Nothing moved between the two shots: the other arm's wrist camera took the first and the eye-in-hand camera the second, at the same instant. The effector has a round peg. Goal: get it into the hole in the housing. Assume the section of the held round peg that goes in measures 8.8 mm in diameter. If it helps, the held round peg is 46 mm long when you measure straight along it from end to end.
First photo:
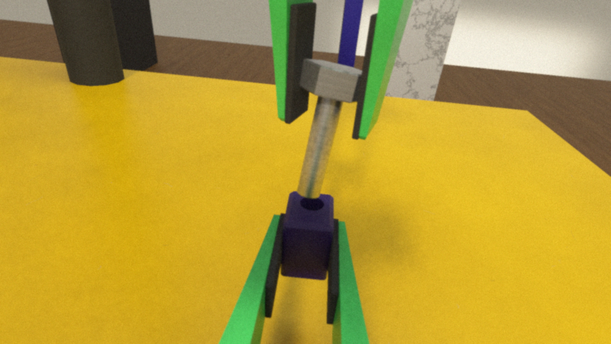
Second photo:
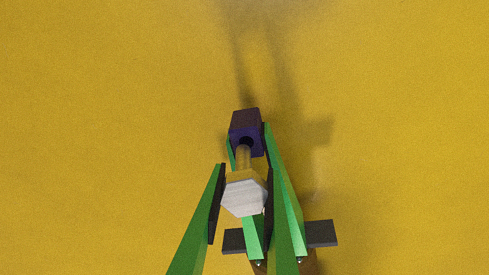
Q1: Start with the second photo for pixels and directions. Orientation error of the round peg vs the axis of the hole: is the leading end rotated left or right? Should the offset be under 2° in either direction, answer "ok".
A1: left

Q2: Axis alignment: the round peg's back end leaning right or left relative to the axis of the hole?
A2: right

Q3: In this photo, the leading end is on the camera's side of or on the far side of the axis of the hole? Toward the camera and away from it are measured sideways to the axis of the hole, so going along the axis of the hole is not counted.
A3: far side

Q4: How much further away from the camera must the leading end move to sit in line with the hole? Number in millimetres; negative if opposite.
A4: -2.3

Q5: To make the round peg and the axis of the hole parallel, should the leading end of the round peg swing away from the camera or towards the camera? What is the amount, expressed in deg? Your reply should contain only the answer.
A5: 9° towards

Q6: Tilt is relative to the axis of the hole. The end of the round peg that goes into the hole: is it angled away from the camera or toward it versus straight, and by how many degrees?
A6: Away from the camera, 9°
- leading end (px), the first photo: [307, 193]
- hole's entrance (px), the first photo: [312, 203]
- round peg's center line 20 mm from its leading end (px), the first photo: [320, 143]
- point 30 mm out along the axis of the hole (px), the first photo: [319, 131]
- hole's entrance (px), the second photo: [246, 142]
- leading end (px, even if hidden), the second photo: [243, 150]
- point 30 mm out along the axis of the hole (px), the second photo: [242, 175]
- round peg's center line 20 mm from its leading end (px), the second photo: [243, 168]
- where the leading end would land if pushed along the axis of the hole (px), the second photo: [243, 145]
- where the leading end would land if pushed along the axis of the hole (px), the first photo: [306, 205]

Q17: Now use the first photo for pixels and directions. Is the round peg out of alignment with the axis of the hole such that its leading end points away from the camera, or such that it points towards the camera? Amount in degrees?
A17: 7° towards

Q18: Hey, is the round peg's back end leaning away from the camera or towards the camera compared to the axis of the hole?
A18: away

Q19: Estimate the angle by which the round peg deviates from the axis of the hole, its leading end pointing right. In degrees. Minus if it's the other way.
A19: -7
